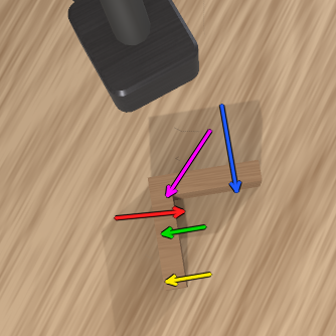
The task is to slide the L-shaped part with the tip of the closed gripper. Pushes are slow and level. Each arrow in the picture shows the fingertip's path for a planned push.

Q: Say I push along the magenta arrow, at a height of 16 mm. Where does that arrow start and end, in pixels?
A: From [210, 131] to [167, 195]

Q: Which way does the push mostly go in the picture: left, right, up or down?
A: down

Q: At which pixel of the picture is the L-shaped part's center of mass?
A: [189, 209]

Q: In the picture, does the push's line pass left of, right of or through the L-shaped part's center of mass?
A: Left of it

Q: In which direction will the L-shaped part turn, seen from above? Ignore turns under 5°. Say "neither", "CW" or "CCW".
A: CCW
